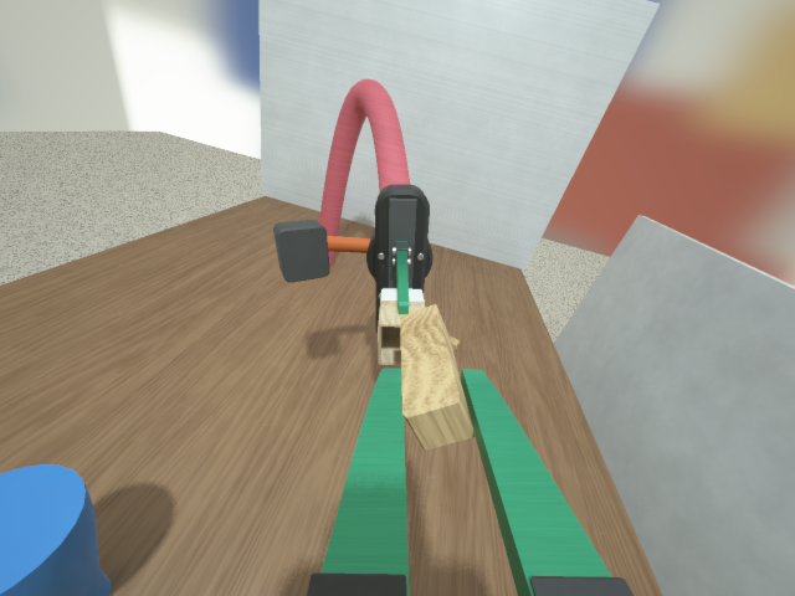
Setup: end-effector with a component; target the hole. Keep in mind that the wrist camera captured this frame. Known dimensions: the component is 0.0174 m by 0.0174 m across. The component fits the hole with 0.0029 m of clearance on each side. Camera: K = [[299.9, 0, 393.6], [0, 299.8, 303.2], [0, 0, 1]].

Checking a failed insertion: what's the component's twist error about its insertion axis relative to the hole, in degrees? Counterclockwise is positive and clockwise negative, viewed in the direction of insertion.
24°
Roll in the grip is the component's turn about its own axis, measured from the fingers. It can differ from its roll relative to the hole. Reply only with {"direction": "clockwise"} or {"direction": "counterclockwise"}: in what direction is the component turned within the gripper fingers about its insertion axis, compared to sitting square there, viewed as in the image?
{"direction": "counterclockwise"}
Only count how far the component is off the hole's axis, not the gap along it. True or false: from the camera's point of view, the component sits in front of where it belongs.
True
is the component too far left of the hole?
no
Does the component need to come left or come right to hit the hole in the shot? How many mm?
Left, 11.5 mm
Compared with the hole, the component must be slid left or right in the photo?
Left
